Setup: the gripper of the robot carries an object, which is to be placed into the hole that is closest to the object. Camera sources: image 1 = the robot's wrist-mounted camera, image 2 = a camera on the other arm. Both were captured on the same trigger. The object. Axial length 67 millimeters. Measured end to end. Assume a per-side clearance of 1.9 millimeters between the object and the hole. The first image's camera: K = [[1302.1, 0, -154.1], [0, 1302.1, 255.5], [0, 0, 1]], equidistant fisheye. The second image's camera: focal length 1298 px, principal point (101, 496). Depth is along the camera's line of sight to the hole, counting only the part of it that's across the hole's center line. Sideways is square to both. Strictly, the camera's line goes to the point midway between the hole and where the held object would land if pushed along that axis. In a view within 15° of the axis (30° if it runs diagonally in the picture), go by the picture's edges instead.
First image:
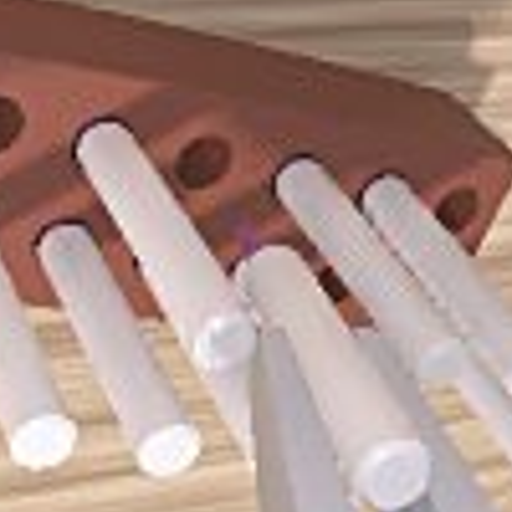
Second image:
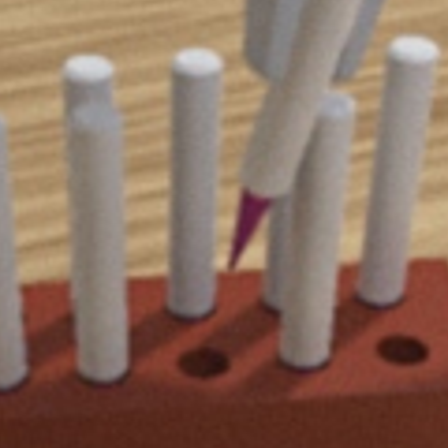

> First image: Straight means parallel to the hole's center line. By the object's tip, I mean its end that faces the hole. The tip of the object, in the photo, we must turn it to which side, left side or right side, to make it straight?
left
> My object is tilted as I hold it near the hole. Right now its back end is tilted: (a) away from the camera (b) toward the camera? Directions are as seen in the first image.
b
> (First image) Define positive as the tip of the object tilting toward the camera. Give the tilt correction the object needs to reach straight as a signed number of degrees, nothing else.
15
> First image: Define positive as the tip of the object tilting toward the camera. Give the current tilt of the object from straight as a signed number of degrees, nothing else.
-15
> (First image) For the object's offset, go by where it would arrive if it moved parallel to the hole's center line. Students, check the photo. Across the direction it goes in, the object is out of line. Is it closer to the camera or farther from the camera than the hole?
Closer
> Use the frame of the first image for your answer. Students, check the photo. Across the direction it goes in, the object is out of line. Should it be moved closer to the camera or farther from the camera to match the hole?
Farther
